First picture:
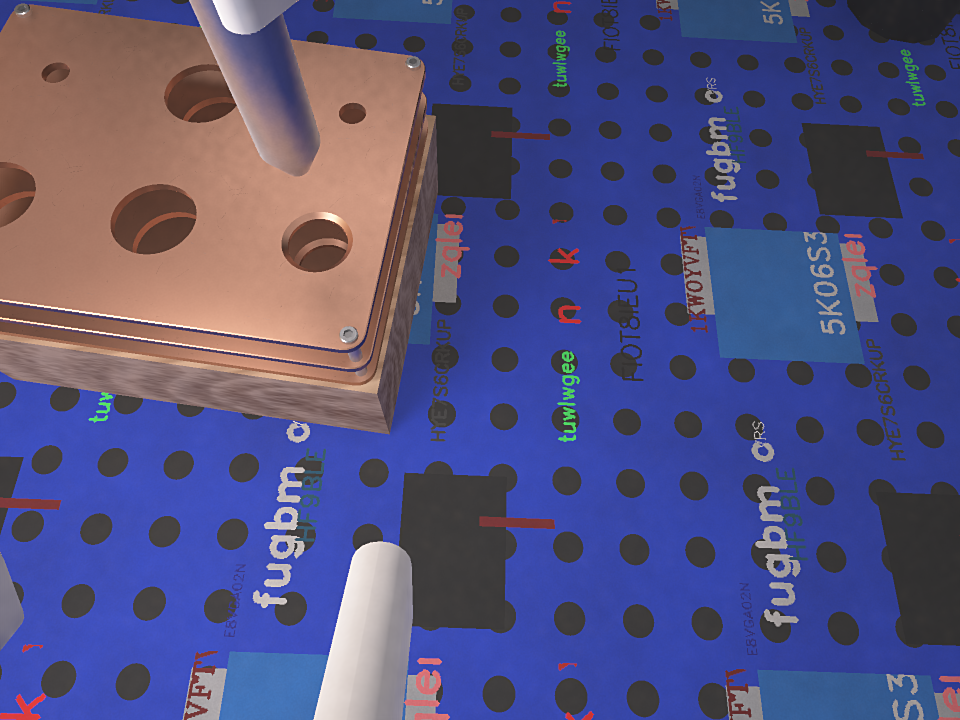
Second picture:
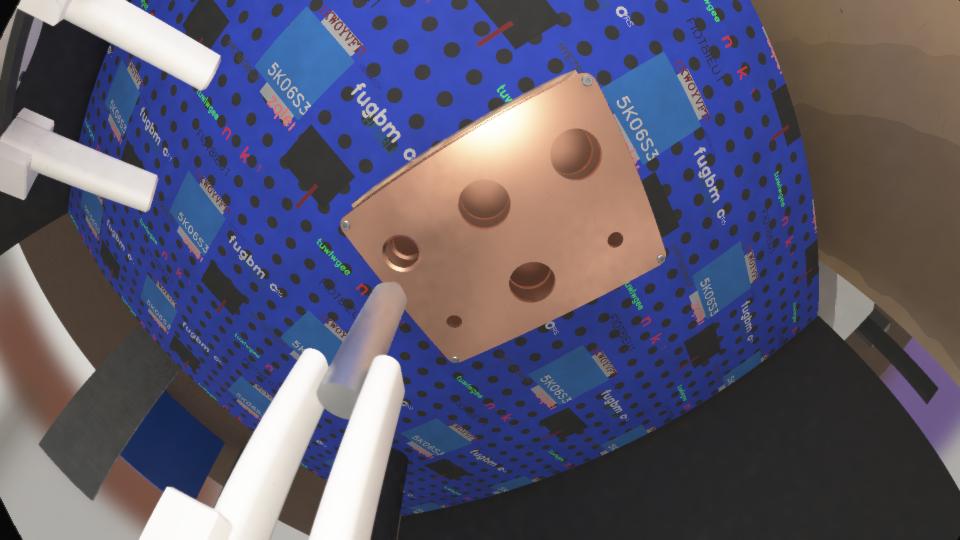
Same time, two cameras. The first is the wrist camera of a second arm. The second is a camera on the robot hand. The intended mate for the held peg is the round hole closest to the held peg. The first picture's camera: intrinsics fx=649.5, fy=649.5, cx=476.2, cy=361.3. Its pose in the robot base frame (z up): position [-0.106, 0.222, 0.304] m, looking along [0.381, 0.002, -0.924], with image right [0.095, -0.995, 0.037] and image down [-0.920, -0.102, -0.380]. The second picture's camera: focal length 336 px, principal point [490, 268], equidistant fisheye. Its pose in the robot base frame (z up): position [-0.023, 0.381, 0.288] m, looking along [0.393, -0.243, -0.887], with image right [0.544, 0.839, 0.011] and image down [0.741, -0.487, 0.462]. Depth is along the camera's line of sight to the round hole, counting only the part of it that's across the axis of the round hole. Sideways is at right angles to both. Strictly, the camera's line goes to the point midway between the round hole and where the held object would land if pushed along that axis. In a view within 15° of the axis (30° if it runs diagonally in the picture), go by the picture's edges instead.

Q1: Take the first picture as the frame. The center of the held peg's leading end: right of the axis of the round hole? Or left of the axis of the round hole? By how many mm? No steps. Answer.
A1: Right, 2.0 mm
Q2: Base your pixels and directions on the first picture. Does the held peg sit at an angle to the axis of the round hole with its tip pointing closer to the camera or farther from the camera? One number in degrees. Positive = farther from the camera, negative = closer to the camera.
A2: 1
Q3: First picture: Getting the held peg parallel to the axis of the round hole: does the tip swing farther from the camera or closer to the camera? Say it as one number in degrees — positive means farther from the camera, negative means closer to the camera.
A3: -1
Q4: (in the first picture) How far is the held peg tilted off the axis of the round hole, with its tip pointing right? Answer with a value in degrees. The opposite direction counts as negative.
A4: 2
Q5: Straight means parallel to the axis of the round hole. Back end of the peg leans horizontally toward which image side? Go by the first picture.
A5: Left
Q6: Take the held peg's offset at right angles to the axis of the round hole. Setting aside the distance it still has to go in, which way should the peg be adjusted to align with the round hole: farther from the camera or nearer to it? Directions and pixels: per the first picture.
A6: Nearer
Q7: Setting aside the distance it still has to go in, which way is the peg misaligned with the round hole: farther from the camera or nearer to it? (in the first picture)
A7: Farther
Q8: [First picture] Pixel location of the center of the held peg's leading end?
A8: [297, 166]
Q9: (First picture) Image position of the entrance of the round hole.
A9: [317, 241]
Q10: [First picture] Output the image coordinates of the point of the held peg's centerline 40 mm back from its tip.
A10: [262, 71]
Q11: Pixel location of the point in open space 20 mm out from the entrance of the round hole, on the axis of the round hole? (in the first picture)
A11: [306, 209]
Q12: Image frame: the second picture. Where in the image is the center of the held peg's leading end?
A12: [394, 288]
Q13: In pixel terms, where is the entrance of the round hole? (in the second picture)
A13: [401, 253]
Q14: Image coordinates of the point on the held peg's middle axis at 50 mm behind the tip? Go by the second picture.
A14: [367, 343]
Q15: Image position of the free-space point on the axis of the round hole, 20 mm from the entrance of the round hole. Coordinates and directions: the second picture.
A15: [394, 268]
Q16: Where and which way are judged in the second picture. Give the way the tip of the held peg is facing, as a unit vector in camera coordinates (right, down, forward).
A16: [0.00, -0.43, 0.90]
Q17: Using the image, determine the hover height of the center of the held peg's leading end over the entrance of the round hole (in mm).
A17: 36.0 mm
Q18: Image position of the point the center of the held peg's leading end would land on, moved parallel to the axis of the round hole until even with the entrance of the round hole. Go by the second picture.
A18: [407, 259]
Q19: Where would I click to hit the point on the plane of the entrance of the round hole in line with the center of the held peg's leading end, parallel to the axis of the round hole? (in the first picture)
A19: [318, 229]
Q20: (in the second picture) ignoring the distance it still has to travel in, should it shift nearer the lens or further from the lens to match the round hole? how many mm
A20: nearer the lens, 2.0 mm
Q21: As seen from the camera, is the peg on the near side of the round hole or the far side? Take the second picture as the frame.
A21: far
